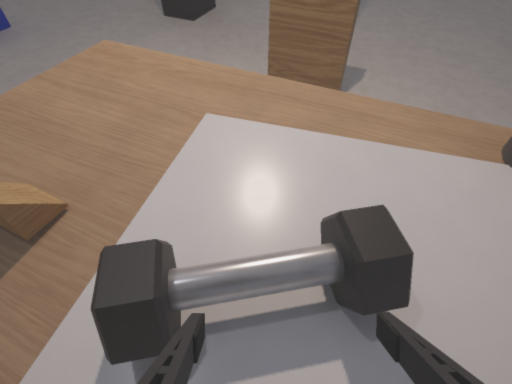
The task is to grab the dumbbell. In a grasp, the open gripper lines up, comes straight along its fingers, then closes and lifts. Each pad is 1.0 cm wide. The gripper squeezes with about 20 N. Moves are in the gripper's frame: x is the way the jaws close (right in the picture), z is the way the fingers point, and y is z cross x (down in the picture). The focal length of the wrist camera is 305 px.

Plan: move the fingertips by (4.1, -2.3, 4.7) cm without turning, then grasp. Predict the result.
It slips out of the fingers as they lift.

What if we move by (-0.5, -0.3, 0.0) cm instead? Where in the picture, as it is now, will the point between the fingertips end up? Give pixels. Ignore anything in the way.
(278, 318)

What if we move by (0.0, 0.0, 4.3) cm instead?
(281, 286)

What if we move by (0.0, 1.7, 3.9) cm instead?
(282, 320)

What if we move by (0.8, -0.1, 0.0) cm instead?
(310, 321)
